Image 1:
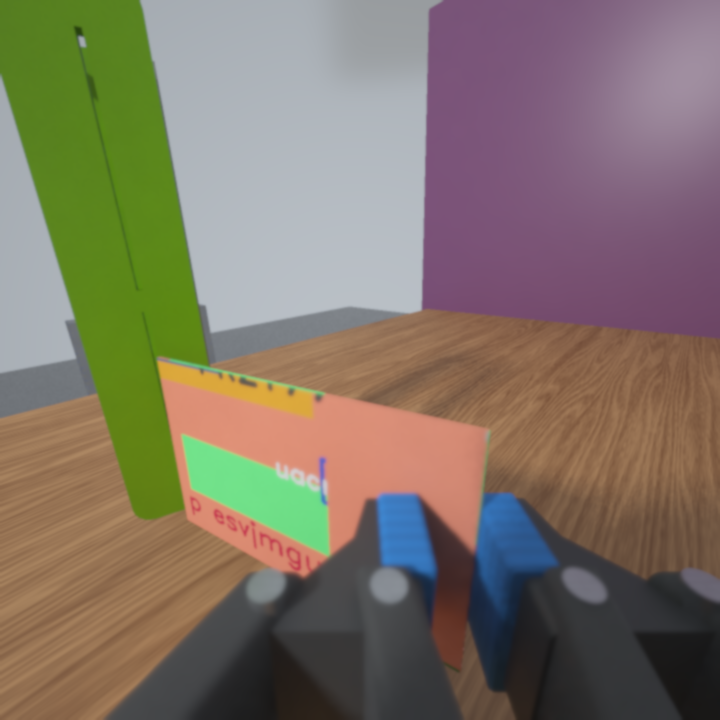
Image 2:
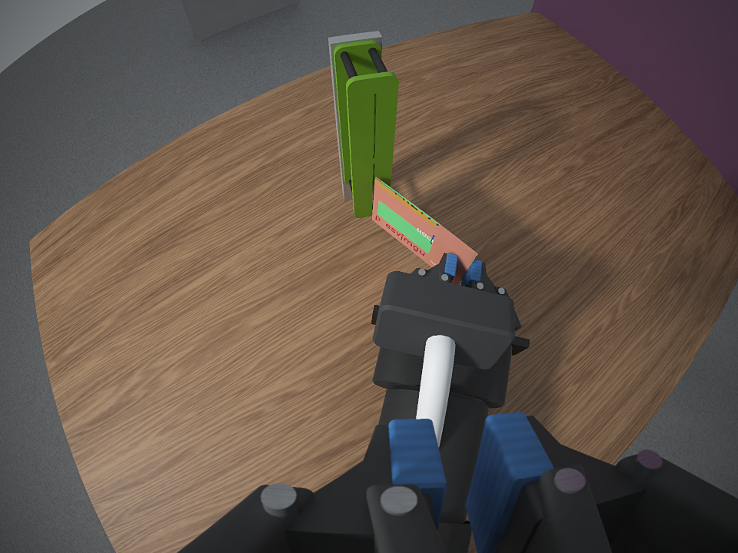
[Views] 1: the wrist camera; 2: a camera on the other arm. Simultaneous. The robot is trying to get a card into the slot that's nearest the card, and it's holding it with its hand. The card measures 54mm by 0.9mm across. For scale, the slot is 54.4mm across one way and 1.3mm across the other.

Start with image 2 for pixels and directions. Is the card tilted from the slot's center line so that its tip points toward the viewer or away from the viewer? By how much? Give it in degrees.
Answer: Toward, 8°

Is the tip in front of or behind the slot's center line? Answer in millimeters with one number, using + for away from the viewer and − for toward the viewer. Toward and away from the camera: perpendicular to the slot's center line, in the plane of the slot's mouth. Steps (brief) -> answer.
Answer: Image 2: tip at x=373, y=199, slot at x=373, y=188
Image 1: tip at x=174, y=444, slot at x=166, y=404
Let g be the gap along the axis, d the offset away from image 2's camera, and s the offset to the right in image 2
s ≈ -2.4 mm
In image 2 it looks 8.2 mm out along the axis: 0.82 g + 0.57 d = 8.2
In image 1 it looks 11.6 mm out along the axis: 0.37 g + 0.84 d - 0.4 s = 11.6
Solving: g = 1.7 mm, d = 11.9 mm
So: 11.9

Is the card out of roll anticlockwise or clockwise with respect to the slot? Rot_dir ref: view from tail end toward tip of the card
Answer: Clockwise
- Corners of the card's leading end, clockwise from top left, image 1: x=157, y=362, x=160, y=361, x=189, y=514, x=186, y=515
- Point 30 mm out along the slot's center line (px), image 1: x=162, y=457
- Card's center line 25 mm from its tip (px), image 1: x=233, y=468
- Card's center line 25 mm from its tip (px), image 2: x=399, y=219
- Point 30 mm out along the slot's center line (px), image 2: x=384, y=222
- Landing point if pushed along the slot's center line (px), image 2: x=373, y=198
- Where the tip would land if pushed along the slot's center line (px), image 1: x=174, y=441
